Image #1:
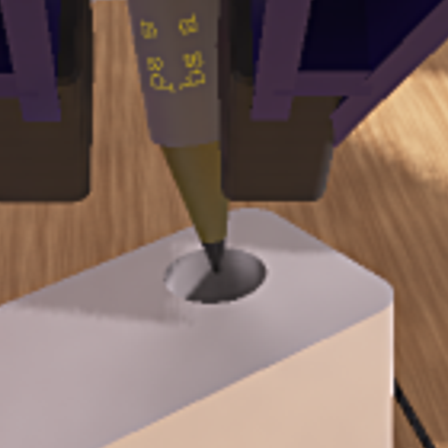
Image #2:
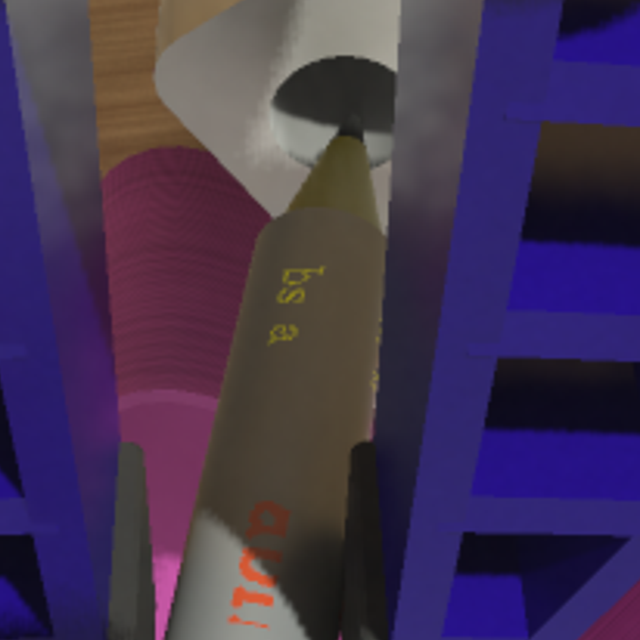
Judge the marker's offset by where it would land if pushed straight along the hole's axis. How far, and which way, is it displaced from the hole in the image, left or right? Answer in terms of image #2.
1 mm right

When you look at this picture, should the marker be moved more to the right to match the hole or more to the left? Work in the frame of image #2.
left

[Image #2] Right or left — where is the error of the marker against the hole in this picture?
Right

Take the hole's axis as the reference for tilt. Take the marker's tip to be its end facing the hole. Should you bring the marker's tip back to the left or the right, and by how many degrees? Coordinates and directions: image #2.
The left, 10.0°

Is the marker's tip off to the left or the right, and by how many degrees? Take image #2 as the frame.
The right, 10.0°

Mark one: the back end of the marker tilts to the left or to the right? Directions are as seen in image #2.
left

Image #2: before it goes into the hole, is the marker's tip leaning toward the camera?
yes
